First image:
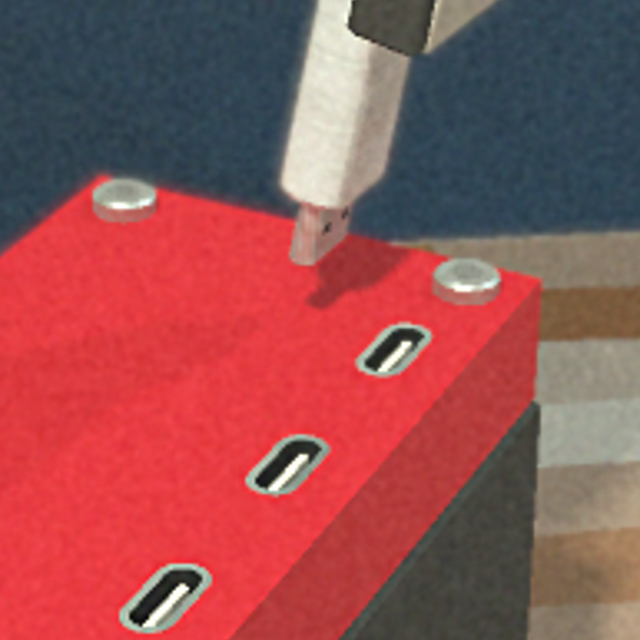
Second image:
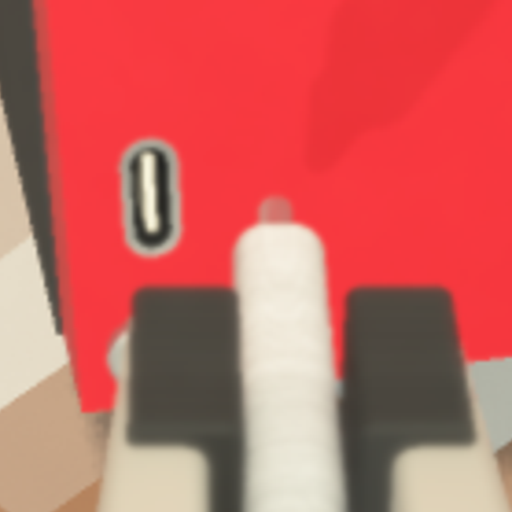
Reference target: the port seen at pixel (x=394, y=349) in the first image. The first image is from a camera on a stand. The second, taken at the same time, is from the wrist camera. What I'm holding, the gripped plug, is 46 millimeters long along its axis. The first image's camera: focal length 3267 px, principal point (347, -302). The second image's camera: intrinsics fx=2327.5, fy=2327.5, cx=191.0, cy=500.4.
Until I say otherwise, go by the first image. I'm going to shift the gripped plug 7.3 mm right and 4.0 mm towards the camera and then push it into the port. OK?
No. Tilt the gripped plug's rear end 9° left and 3° away from the camera, pivoting on its leading end. Twist it 2° counterclockwise, as seen from its rear end. Then make that move, and push it straight in.
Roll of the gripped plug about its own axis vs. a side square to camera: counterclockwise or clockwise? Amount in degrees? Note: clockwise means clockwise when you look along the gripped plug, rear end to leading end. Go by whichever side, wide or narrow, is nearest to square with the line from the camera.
21° clockwise
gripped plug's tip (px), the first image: (316, 247)
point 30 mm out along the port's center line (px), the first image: (407, 41)
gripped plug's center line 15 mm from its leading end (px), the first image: (348, 102)
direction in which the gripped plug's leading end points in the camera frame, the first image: [-0.19, 0.92, 0.35]
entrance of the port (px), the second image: (151, 198)
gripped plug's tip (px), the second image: (274, 242)
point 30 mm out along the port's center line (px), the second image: (219, 404)
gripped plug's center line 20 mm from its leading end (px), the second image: (283, 387)
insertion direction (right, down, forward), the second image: [-0.17, -0.57, 0.80]
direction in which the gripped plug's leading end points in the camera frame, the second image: [0.00, -0.59, 0.81]
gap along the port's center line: 7.8 mm
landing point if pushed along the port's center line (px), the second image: (255, 195)
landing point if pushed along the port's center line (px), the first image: (314, 325)
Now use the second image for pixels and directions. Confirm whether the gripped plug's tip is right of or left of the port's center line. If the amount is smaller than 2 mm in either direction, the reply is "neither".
right
